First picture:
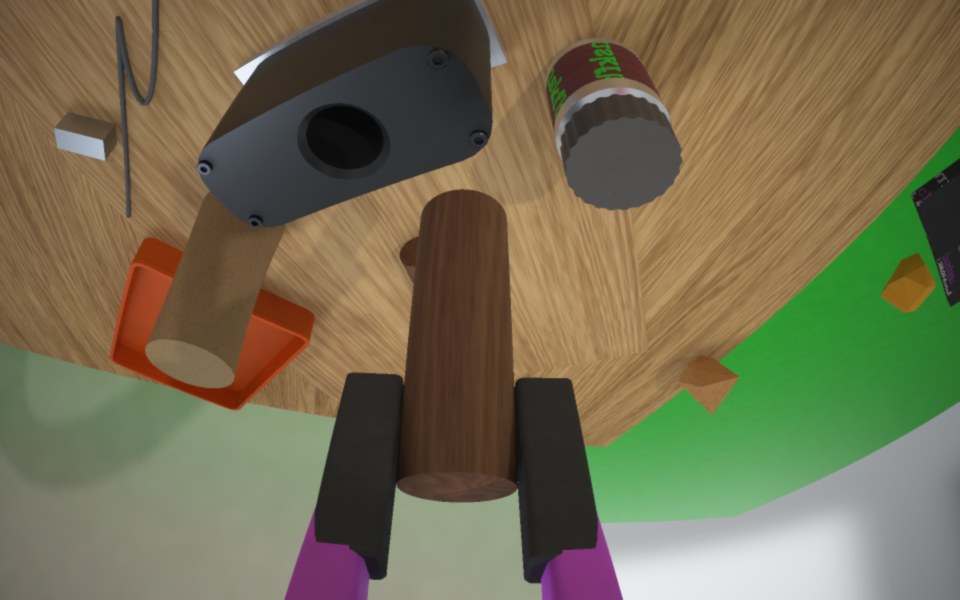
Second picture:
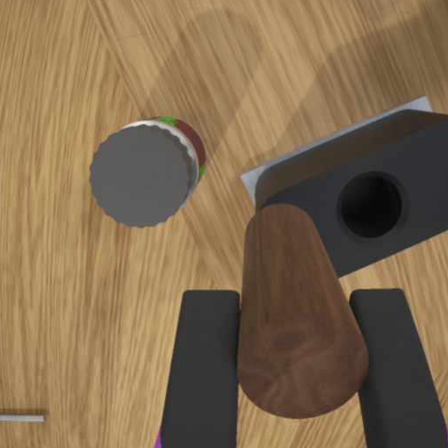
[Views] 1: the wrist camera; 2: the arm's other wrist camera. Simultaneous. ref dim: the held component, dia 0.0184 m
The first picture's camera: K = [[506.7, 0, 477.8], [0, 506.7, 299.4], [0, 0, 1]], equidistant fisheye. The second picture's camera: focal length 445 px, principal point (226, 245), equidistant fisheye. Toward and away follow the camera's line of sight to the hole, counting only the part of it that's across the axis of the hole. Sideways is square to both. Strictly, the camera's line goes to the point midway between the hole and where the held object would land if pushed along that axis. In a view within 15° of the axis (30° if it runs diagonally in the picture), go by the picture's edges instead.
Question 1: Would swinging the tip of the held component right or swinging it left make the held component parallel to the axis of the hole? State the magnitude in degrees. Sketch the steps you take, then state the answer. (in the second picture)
Tip at (280, 238)
50 mm back along its center line: (299, 345)
If it were straight, that would be at (299, 345)
The difference has a component of 0.0 px right
At about 6.55 px/mm, that's 0.0 / 6.55 = 0.0 mm
Its back end leans asin(0.0 / 50) = 0° that way
=> 0 degrees
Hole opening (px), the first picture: (342, 143)
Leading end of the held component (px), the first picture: (463, 221)
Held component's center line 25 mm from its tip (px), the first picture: (460, 319)
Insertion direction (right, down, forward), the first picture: [0.00, -0.81, 0.59]
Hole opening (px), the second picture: (373, 209)
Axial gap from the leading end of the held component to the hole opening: 28.3 mm
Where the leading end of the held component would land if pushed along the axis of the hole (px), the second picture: (275, 209)
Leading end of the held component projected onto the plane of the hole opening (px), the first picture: (466, 143)
